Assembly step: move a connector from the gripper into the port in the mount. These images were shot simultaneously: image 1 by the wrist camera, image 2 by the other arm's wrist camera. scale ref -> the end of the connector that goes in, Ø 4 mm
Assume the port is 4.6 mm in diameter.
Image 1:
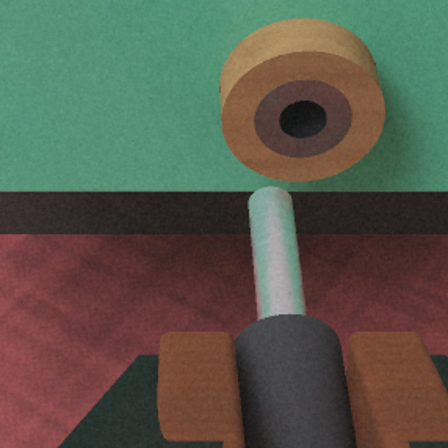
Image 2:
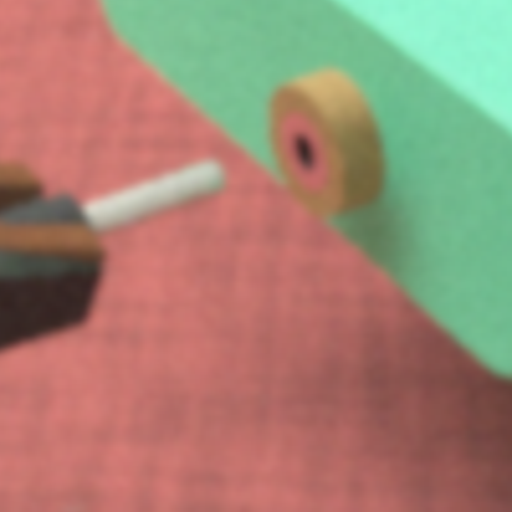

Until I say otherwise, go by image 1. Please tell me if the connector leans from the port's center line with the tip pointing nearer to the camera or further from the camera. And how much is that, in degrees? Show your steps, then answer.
If it were straight, the connector would be seen about 42° from end-on
It's seen about 42° from end-on
Its rear end leans 42 - 42 = 0°
=> 0°
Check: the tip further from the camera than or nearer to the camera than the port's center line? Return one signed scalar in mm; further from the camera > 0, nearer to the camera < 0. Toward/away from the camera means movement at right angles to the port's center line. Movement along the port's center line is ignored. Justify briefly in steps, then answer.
Image 1: tip at (269, 198), port at (302, 119)
Image 2: tip at (219, 176), port at (304, 152)
Let g be the gap along the axis, d the offset away from image 1's camera, and s the offset to the right in image 1
s ≈ -3.9 mm
In image 1 it looks 6.7 mm out along the axis: 0.61 g + 0.79 d + 0.02 s = 6.7
In image 2 it looks 10.0 mm out along the axis: 0.89 g + 0.22 d - 0.4 s = 10.0
Solving: g = 9.1 mm, d = 1.6 mm
=> 1.6
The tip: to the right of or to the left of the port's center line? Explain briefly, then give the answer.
Tip at (269, 198), port at (302, 119)
Gap along the axis ≈ 9.1 mm
Pushed straight in, it lands at (263, 137)
Its miss has a component of 40.8 px to the left
Scale that way ≈ 10.33 px/mm
Offset = 40.8 / 10.33 = 3.9 mm
=> Left
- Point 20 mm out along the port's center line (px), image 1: (323, 267)
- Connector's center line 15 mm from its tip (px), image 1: (282, 322)
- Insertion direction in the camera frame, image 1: [0.00, -0.64, 0.77]
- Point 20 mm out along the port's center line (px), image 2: (149, 207)
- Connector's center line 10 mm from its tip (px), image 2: (142, 205)
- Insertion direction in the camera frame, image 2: [0.85, -0.34, 0.41]
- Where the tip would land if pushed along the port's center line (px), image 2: (287, 152)
